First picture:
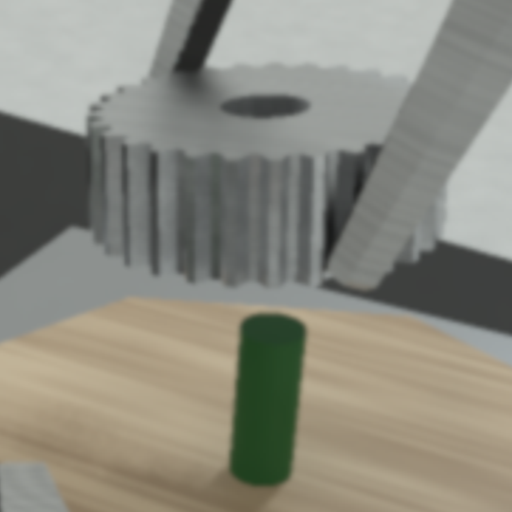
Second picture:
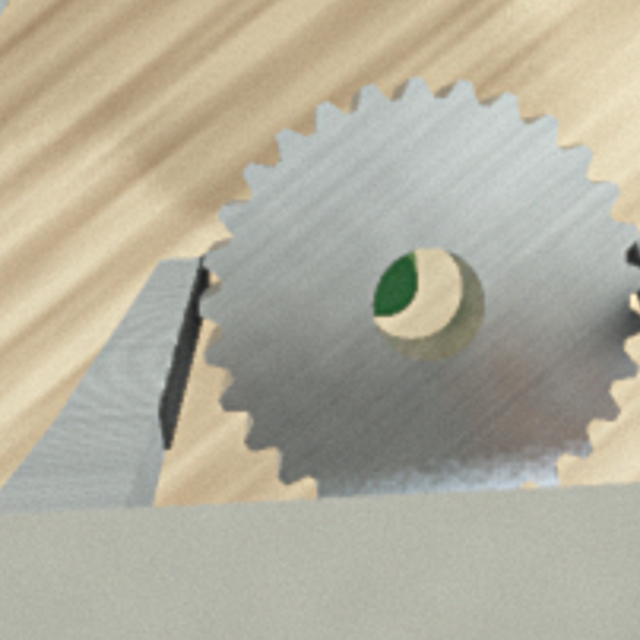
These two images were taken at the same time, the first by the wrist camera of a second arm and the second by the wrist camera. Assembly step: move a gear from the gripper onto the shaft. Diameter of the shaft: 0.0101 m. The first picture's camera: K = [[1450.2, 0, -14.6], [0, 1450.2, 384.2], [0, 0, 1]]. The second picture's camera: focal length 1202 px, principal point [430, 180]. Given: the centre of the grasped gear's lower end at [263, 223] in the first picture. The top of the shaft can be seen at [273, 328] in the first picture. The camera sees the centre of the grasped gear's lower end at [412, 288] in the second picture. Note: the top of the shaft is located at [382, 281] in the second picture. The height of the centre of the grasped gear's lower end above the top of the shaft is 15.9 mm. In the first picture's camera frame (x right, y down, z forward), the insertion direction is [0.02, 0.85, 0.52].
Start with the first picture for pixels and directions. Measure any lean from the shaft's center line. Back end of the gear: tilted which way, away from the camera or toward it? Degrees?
Away from the camera, 5°

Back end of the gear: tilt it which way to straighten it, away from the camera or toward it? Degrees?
Toward the camera, 5°

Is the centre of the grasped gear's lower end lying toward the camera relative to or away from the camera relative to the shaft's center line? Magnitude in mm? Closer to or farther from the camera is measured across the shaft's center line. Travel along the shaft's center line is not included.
3.0 mm away

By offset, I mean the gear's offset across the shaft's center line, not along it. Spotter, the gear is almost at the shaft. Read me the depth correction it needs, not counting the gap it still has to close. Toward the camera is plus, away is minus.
+3.0 mm

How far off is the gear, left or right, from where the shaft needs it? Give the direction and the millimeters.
2.8 mm left

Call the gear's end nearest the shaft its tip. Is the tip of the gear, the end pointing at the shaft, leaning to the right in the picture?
Yes
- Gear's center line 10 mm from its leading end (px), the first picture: [264, 157]
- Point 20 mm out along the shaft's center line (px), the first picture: [284, 207]
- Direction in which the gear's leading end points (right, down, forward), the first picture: [0.07, 0.90, 0.43]
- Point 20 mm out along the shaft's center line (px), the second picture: [379, 299]
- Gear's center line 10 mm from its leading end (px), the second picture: [421, 297]
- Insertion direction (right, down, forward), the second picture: [-0.02, -0.03, 1.00]
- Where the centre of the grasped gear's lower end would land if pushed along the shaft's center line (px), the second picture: [411, 274]
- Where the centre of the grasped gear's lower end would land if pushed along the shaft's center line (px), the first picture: [255, 317]
